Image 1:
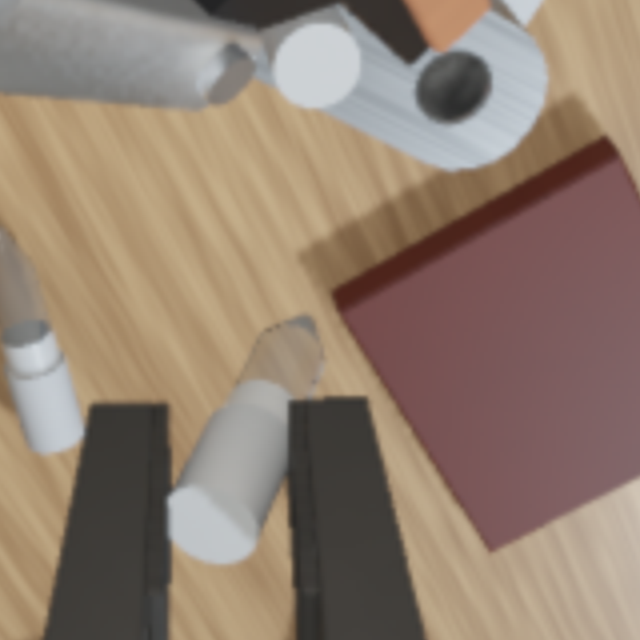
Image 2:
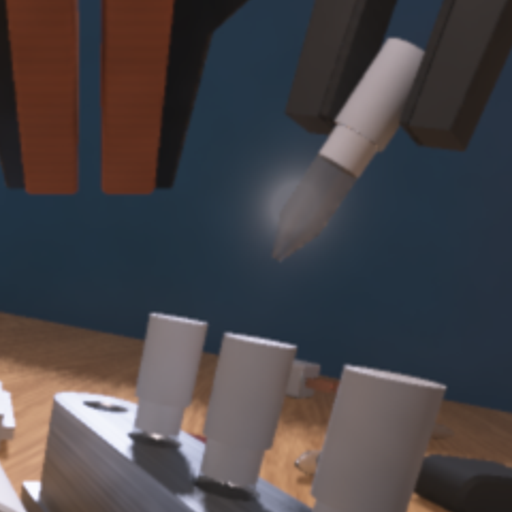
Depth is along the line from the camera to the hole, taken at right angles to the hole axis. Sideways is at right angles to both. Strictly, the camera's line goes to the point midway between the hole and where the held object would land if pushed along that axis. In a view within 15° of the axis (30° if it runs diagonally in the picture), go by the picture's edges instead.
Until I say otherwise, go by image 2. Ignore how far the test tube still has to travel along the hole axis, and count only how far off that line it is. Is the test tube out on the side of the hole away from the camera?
No

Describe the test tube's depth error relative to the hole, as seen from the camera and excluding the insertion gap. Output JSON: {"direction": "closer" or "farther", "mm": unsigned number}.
{"direction": "closer", "mm": 1.3}

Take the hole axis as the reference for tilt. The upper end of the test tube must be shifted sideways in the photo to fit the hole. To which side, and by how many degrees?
Left, 21°

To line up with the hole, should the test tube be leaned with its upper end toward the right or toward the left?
Its upper end should be leaned toward the left.

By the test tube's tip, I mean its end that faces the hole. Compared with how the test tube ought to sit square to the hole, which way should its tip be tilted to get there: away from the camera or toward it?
Toward it

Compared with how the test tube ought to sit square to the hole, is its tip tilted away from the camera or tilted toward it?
Away from the camera

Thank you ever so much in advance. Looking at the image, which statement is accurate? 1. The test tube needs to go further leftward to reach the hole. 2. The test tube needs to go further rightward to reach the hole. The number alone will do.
1

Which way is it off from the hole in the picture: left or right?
Right
